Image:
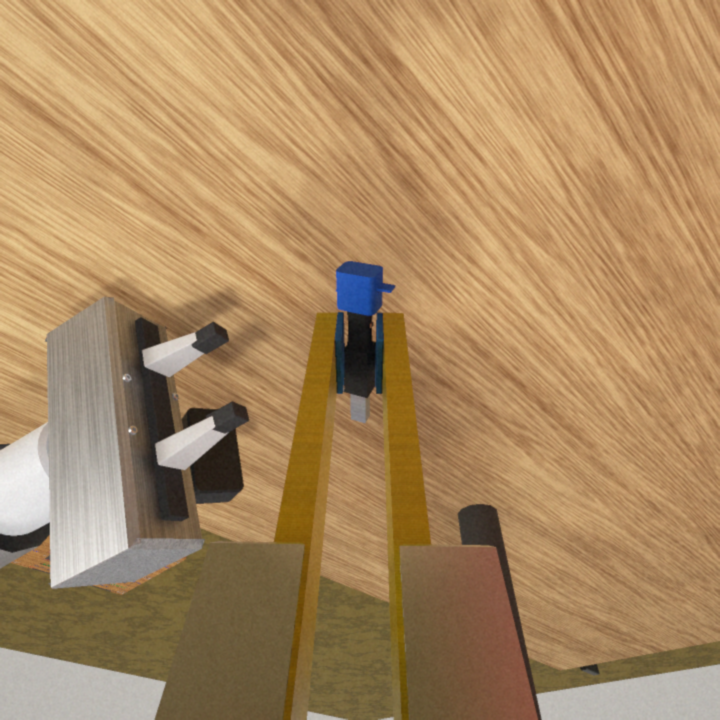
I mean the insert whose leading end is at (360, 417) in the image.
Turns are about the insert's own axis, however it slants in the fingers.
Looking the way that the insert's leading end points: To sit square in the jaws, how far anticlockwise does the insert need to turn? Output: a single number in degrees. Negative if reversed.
22.1
